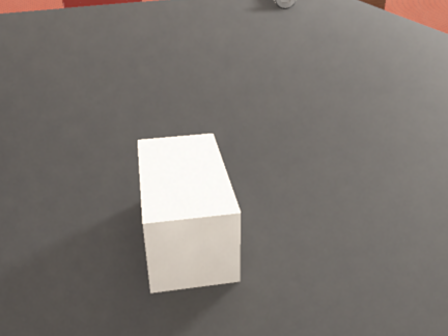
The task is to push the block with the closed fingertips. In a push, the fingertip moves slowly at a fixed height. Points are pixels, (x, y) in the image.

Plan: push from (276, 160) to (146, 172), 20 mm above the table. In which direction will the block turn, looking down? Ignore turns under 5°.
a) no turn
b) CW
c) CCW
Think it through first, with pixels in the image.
In the image, it goes mostly left.
The center of mass is at (184, 205). Projected to the push's height, it's at (184, 195).
The push's line passes above the center of mass.
Pushing left, above the center of mass, turns it counterclockwise.
Answer: c
